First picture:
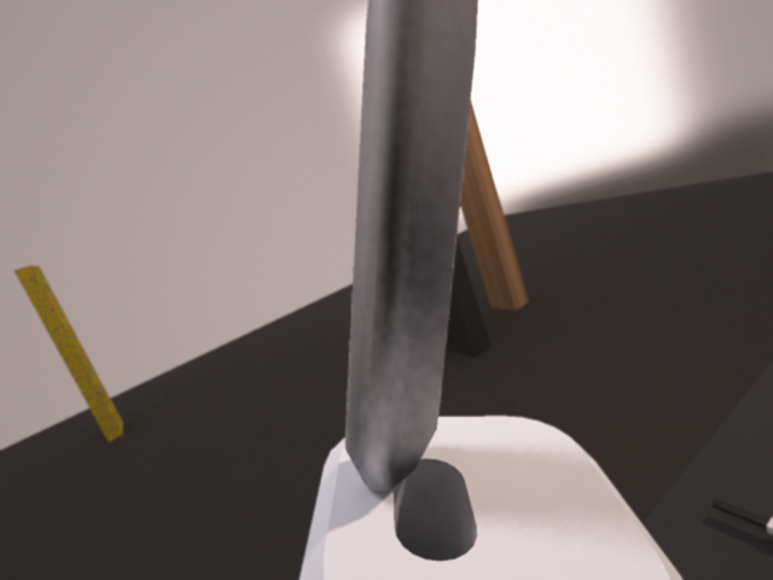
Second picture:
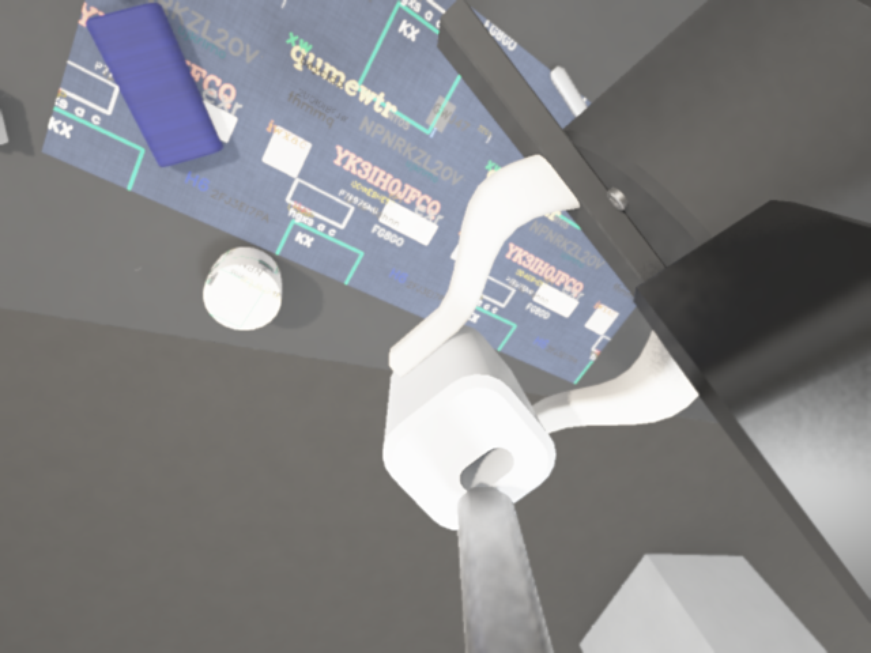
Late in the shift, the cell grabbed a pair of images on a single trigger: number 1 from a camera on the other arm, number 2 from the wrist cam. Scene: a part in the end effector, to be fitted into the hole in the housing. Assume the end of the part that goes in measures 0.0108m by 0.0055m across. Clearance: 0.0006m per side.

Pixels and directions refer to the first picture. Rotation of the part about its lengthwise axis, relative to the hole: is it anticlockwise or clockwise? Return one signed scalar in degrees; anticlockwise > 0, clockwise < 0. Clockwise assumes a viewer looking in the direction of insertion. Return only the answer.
-38
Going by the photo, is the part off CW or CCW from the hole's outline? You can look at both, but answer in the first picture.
It's off 38° CW.
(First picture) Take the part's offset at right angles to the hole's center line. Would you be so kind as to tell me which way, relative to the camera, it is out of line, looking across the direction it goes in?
Away from the camera
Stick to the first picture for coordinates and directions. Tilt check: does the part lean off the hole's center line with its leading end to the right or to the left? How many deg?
5 deg left
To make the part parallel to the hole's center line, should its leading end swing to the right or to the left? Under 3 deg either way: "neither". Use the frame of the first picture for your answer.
right
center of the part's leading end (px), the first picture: (390, 470)
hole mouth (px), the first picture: (431, 501)
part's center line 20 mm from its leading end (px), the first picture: (406, 266)
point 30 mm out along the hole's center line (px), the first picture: (434, 142)
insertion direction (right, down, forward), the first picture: [0.02, 0.97, 0.23]
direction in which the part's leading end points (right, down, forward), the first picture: [-0.06, 0.97, 0.23]
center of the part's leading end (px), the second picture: (482, 494)
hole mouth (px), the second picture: (486, 470)
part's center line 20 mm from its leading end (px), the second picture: (494, 562)
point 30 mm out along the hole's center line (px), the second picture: (520, 590)
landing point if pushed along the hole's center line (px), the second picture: (482, 493)
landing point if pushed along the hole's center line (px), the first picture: (390, 473)
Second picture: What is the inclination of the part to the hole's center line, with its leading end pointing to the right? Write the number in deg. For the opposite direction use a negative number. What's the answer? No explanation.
2
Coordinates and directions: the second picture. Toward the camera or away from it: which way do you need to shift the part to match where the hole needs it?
Toward
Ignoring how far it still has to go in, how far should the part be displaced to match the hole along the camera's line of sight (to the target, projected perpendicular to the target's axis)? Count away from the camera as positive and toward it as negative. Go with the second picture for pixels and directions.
-5 mm
